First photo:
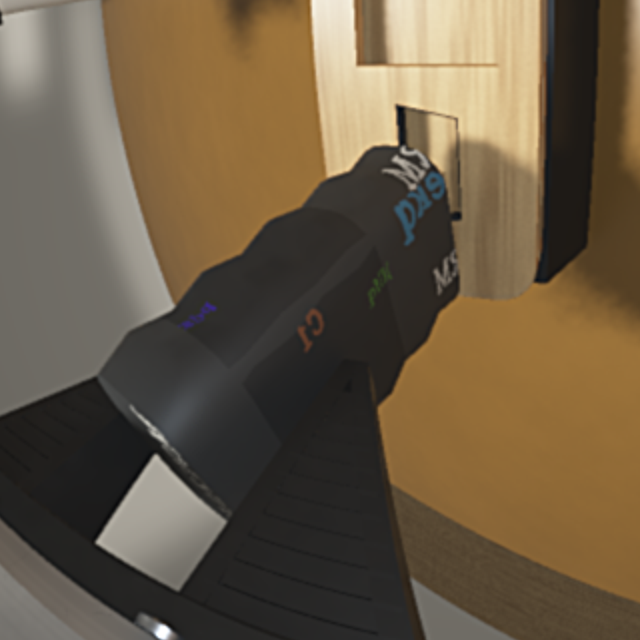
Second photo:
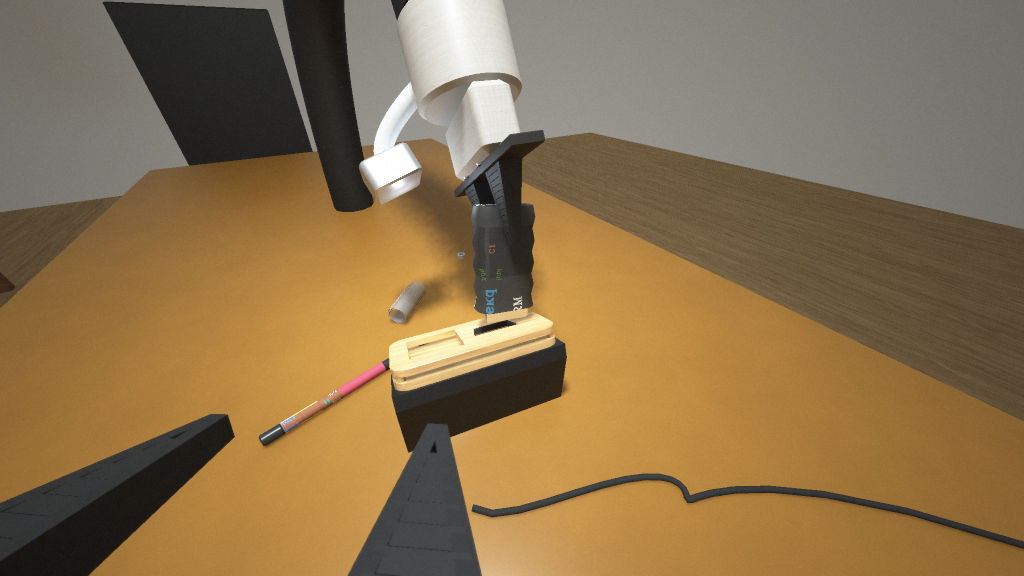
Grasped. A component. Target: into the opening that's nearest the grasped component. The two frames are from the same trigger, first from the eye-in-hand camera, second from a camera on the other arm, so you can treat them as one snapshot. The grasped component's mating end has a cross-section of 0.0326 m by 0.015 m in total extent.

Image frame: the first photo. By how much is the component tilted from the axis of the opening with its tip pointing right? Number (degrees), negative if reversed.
9

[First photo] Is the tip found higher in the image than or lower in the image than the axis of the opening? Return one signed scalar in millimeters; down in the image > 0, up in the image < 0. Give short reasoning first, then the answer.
Tip at x=425, y=213, opening at x=429, y=169
Gap along the axis ≈ 6.0 mm
Pushed straight in, it lands at x=433, y=203
Its miss has a component of 34.6 px down in the image
Scale that way ≈ 3.52 px/mm
Offset = 34.6 / 3.52 = 9.8 mm
Answer: 9.8

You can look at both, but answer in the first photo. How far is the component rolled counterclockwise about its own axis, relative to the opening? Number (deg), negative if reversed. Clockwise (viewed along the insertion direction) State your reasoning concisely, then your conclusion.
Across its tip, its midline runs from x=402, y=209 to x=450, y=216
Matched to the opening, that would run from x=402, y=208 to x=450, y=217
So it's rolled about 2° counterclockwise
Answer: 2

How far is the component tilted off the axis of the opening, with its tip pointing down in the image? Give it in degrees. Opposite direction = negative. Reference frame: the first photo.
-6
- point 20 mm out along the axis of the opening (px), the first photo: x=400, y=199
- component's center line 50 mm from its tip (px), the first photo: x=304, y=343
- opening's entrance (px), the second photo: x=493, y=327
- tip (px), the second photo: x=503, y=316
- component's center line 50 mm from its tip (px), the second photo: x=503, y=252
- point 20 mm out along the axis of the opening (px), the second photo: x=489, y=302
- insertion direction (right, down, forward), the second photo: [0.16, 0.97, 0.19]
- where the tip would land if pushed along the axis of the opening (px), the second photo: x=505, y=323
